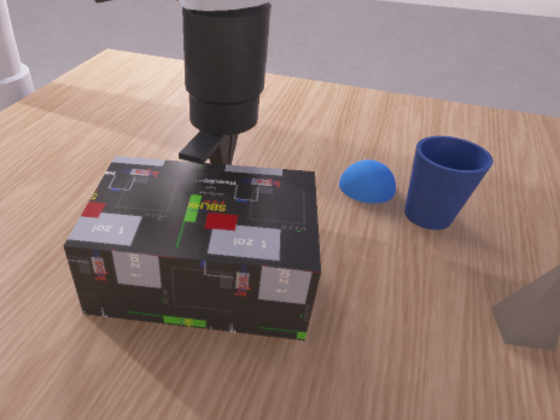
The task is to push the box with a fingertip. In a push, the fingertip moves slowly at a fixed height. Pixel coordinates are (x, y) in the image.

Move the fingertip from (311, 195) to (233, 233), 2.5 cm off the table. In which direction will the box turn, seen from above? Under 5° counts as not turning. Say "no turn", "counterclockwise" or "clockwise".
clockwise
